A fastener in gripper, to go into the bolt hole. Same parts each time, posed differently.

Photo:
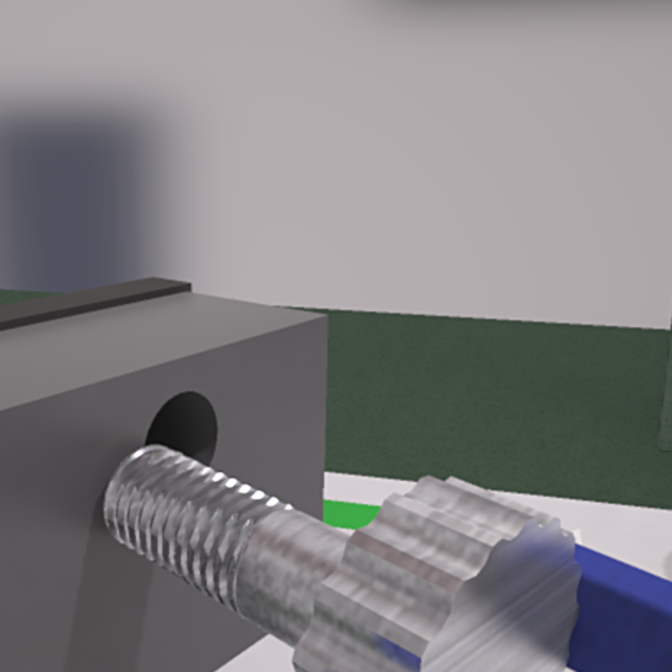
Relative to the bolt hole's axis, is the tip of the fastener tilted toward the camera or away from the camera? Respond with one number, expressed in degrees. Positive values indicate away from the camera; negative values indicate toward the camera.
3

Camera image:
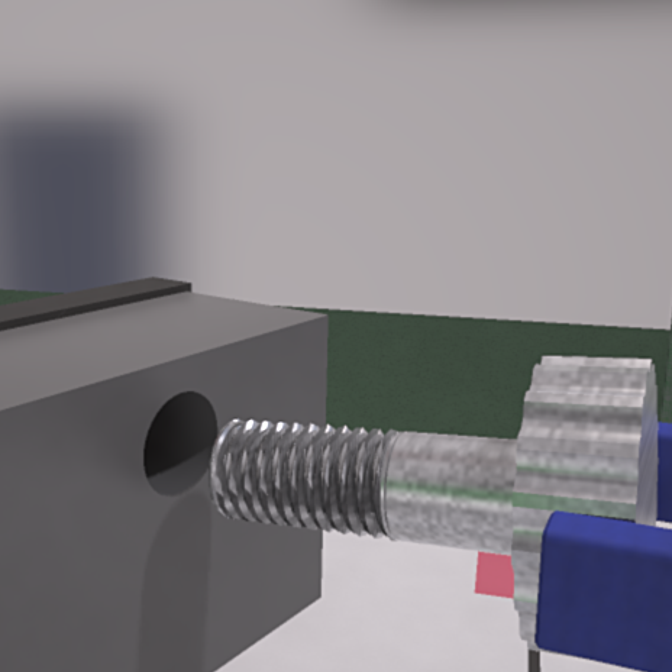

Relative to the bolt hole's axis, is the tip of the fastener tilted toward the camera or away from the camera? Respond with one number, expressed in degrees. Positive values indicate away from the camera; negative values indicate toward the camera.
-8

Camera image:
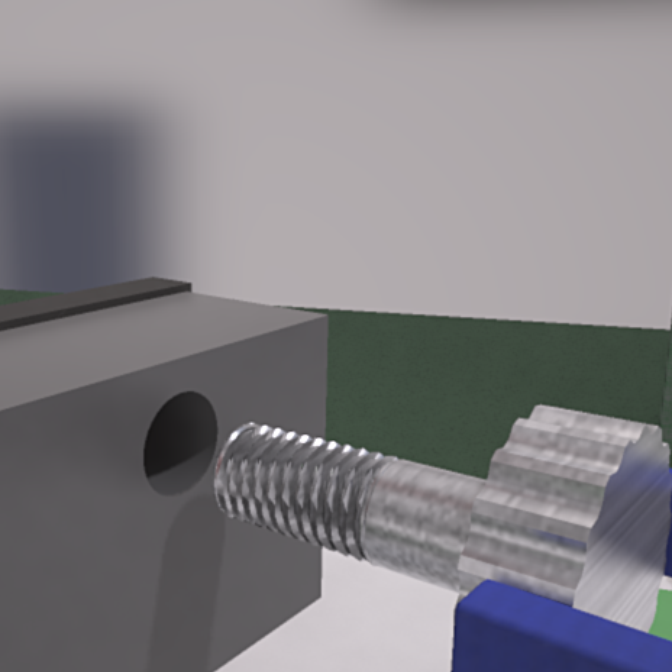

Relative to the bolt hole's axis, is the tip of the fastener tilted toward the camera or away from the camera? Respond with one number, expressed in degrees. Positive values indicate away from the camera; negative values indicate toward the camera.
1

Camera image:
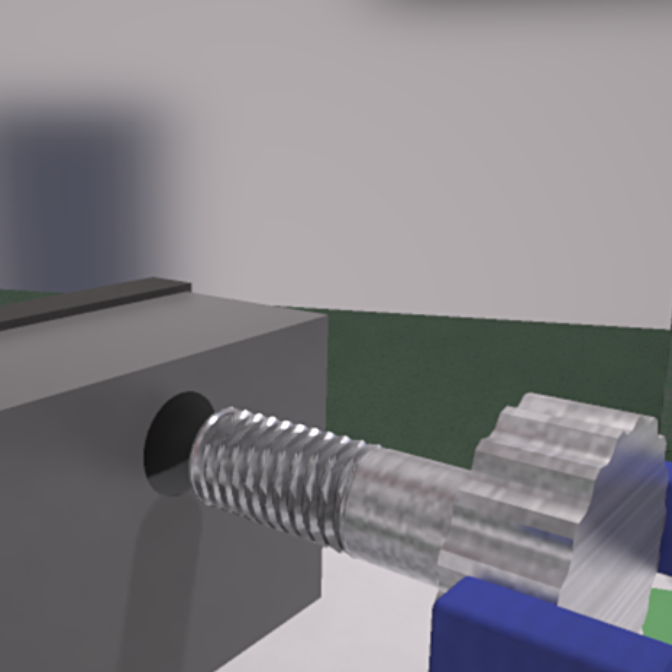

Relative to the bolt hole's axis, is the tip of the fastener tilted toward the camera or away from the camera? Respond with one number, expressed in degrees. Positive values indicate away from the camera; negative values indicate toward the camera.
0

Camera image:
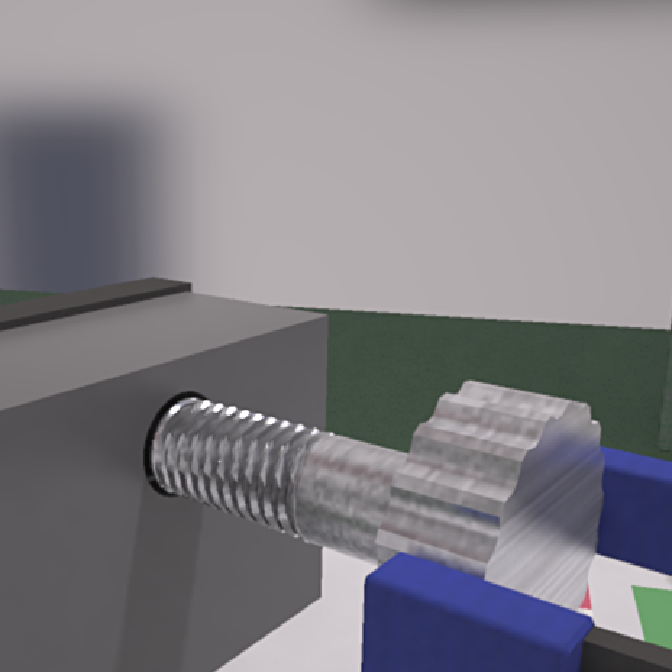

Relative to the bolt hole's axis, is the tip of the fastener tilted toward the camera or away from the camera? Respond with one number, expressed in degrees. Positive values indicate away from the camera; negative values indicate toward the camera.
0

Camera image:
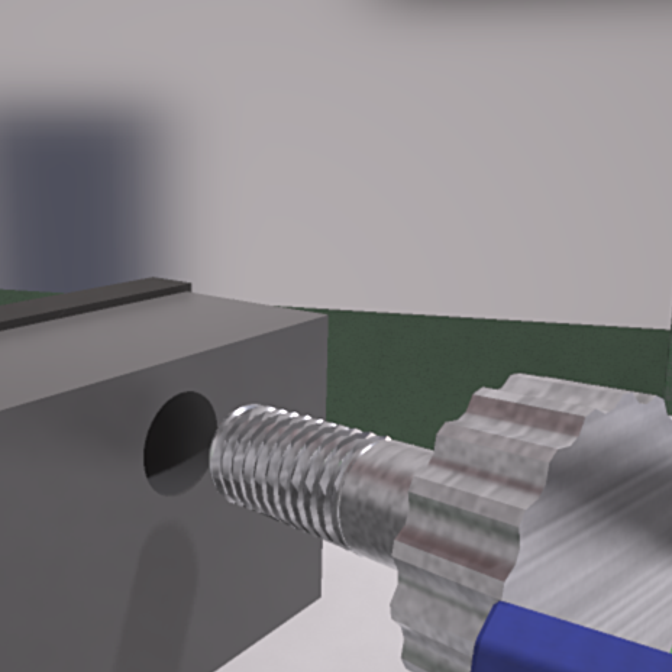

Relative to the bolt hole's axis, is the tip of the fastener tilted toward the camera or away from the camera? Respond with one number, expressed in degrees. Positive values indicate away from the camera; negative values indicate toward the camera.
13

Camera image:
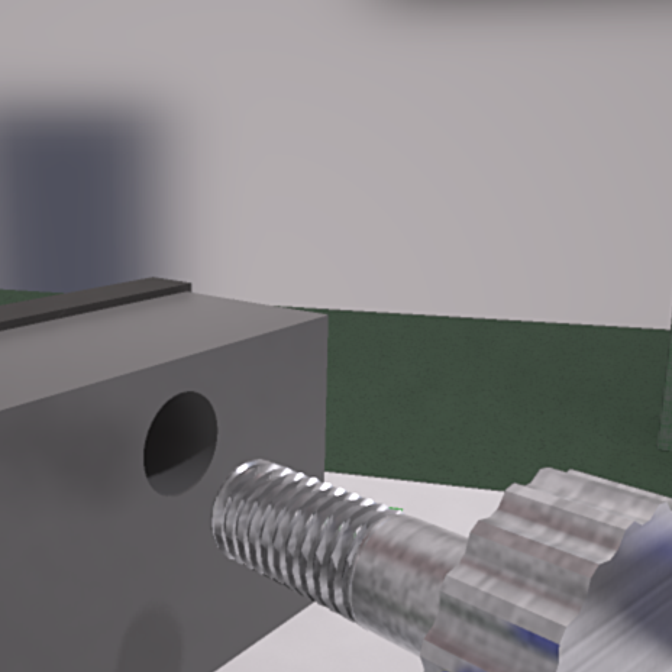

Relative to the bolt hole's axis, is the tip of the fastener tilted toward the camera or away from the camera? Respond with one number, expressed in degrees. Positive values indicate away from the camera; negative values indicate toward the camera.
9

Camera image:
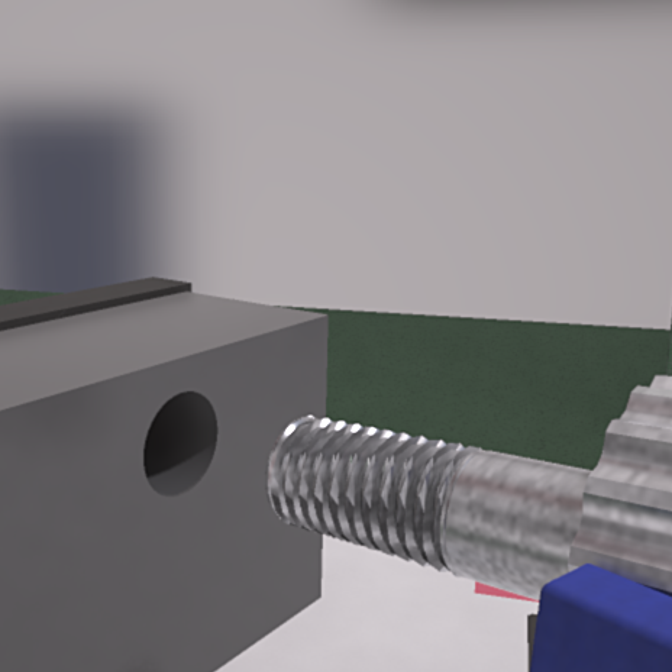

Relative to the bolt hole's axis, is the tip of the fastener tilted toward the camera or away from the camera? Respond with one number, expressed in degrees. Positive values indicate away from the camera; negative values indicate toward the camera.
5
